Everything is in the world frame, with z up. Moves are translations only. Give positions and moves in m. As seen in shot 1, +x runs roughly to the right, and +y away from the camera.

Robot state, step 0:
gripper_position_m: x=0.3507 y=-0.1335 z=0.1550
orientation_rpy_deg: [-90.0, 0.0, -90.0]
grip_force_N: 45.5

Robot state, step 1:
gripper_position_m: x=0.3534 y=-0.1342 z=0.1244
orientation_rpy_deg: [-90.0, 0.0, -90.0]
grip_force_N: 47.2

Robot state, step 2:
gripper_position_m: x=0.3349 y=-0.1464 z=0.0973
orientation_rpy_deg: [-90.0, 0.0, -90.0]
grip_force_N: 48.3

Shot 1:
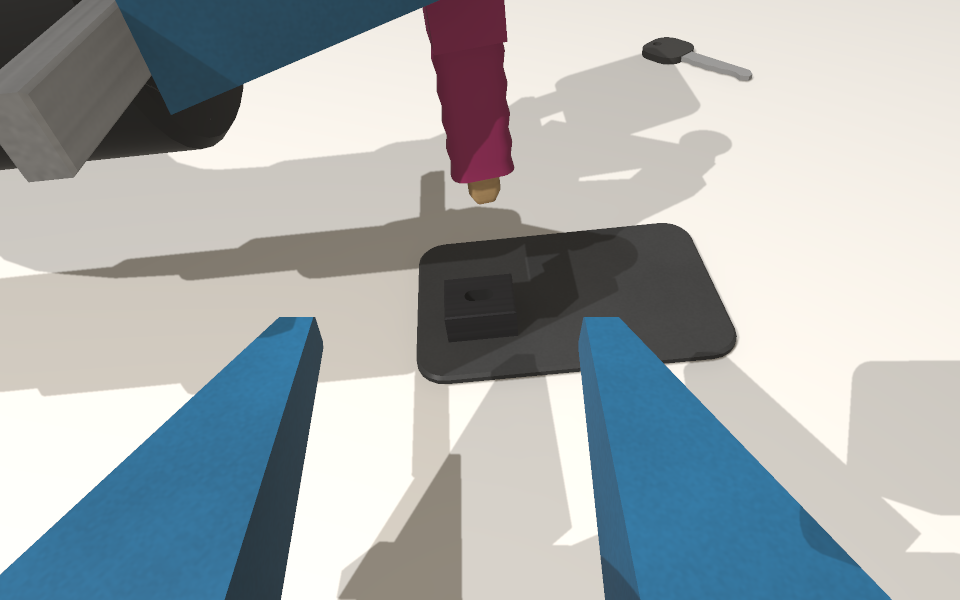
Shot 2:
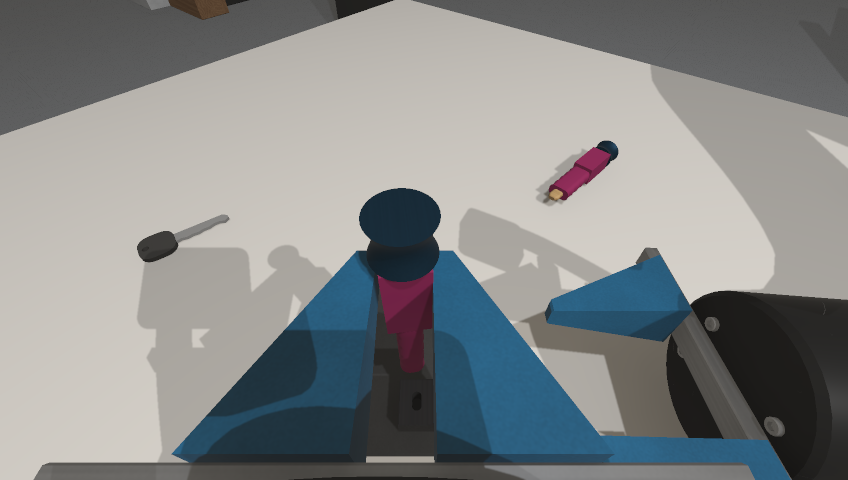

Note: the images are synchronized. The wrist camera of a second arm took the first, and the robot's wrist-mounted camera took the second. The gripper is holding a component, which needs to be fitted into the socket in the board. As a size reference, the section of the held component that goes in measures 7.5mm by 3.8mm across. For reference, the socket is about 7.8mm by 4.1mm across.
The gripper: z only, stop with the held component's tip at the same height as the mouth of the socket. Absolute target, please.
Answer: x=0.3349 y=-0.1464 z=0.0680

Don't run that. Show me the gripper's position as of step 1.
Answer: x=0.3534 y=-0.1342 z=0.1244

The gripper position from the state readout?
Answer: x=0.3349 y=-0.1464 z=0.0973

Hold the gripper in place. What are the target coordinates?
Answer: x=0.3349 y=-0.1464 z=0.0973
